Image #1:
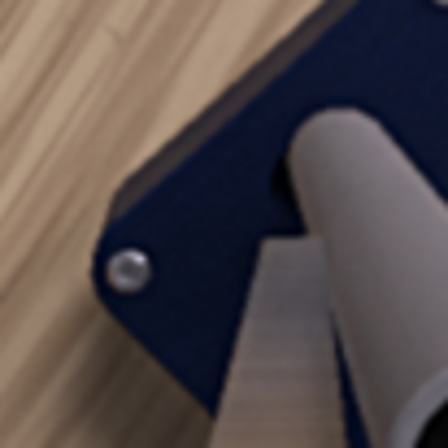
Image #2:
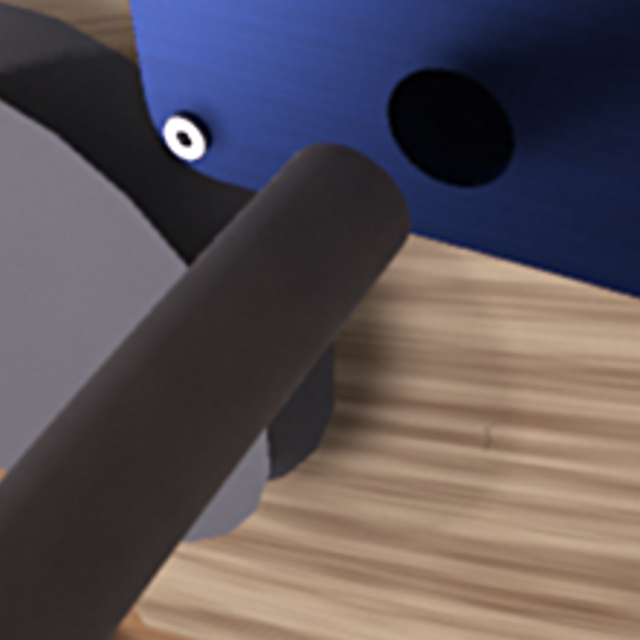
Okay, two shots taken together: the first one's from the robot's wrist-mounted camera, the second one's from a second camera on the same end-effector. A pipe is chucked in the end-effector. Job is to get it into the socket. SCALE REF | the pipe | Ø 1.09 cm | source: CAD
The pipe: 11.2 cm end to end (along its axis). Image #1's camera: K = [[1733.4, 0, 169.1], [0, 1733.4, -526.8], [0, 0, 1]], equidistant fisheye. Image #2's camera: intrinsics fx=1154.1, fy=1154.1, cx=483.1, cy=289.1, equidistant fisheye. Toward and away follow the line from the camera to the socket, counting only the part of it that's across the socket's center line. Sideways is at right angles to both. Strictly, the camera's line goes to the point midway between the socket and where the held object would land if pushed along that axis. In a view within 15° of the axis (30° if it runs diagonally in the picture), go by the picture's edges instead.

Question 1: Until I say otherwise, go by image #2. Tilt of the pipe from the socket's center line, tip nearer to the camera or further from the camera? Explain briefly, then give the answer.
If it were straight, the pipe would be seen about 47° from end-on
It's seen about 49° from end-on
Its rear end leans 49 - 47 = 2° further from the camera, so its tip points nearer to the camera
Final answer: nearer
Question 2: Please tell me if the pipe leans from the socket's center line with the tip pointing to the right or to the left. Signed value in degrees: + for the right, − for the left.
0
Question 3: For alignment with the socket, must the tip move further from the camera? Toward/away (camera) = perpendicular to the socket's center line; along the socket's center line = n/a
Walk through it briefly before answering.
Tip at (347, 202), socket at (449, 129)
Gap along the axis ≈ 9.4 mm
Pushed straight in, it lands at (401, 138)
Its miss has a component of 37.8 px further from the camera
Scale that way ≈ 9.18 px/mm
Offset = 37.8 / 9.18 = 4.1 mm
Final answer: no
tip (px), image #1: (340, 159)
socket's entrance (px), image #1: (319, 184)
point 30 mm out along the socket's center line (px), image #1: (335, 238)
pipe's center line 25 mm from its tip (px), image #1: (358, 192)
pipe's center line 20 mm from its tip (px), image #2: (201, 376)
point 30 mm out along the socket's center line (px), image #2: (254, 377)
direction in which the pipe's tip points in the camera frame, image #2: [0.41, -0.62, 0.67]
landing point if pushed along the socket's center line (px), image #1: (334, 145)
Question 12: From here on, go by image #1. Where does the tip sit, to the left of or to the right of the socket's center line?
right
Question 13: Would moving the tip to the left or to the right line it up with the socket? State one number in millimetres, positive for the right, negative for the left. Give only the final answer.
-1.8
